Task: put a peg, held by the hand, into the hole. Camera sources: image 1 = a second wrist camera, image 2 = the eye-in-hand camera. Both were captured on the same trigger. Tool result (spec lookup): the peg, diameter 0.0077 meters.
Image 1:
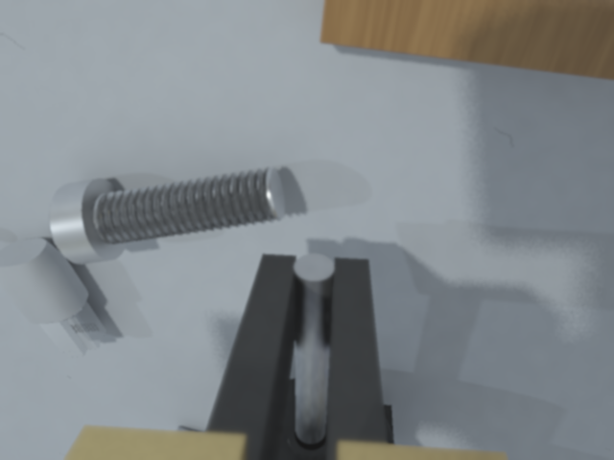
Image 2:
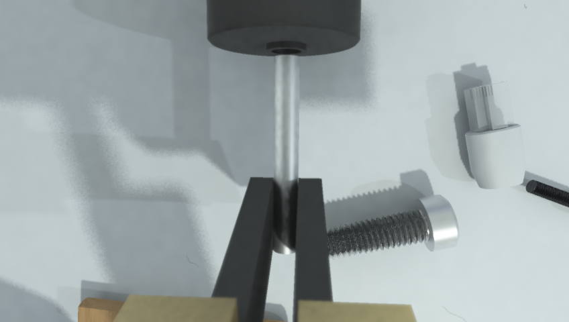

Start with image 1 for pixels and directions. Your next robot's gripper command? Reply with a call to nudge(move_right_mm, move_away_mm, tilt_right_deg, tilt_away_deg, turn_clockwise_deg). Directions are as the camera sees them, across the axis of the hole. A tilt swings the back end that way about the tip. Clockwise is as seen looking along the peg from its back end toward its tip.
nudge(0.1, -0.3, 0, 0, 0)

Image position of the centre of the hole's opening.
(311, 434)

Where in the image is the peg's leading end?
(310, 430)

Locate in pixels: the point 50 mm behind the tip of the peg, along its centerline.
(313, 297)

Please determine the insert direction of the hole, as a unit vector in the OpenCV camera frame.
[-0.01, 0.77, 0.63]

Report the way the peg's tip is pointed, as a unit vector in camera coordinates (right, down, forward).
[-0.01, 0.77, 0.63]

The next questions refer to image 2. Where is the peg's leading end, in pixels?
(286, 57)

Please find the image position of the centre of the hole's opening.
(286, 51)

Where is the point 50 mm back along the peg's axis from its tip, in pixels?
(285, 222)

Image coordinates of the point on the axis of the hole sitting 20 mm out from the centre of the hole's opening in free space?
(285, 120)

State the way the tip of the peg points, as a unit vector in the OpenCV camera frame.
[0.01, -0.99, -0.12]

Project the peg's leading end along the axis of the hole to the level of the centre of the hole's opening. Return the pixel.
(286, 51)

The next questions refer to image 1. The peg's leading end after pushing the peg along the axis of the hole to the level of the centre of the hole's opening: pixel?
(310, 433)
